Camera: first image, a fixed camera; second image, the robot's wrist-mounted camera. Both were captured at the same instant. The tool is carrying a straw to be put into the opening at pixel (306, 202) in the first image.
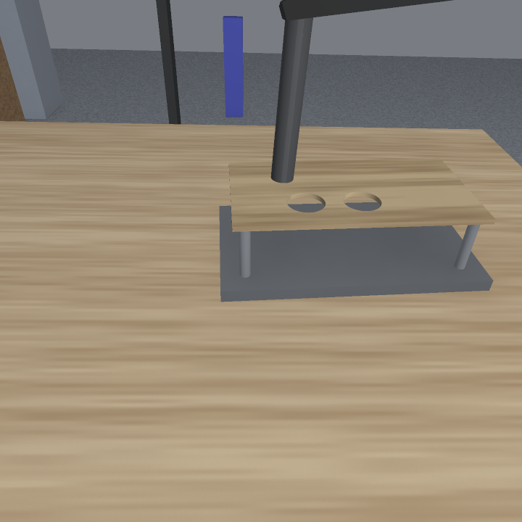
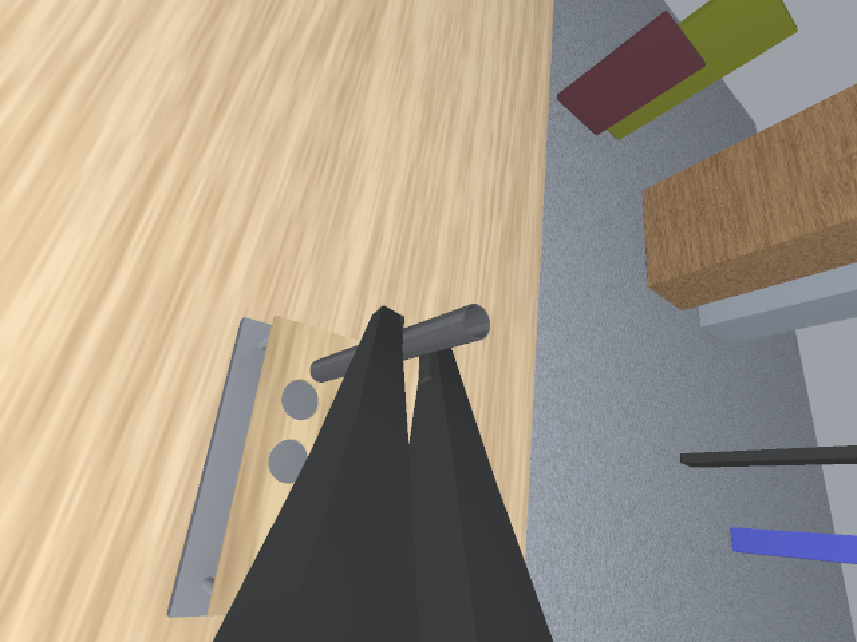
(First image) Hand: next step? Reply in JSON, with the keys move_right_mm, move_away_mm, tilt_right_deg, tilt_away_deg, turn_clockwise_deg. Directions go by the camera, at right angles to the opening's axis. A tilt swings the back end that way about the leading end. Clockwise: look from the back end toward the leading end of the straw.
{"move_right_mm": 11.4, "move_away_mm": 0.2, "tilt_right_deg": -3, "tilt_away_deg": 0, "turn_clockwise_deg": 0}
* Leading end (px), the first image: [282, 177]
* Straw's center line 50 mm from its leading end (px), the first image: [295, 57]
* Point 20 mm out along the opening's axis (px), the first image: [309, 161]
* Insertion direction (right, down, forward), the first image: [-0.03, 0.80, 0.60]
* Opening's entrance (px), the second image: [301, 399]
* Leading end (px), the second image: [320, 370]
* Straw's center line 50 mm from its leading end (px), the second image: [381, 351]
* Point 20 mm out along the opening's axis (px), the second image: [320, 392]
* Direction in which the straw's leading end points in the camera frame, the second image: [-0.61, 0.20, 0.77]
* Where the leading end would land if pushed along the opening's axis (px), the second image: [309, 375]
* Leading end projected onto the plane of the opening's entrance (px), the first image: [280, 200]
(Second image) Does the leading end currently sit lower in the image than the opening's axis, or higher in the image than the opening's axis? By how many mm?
Higher, 8.5 mm
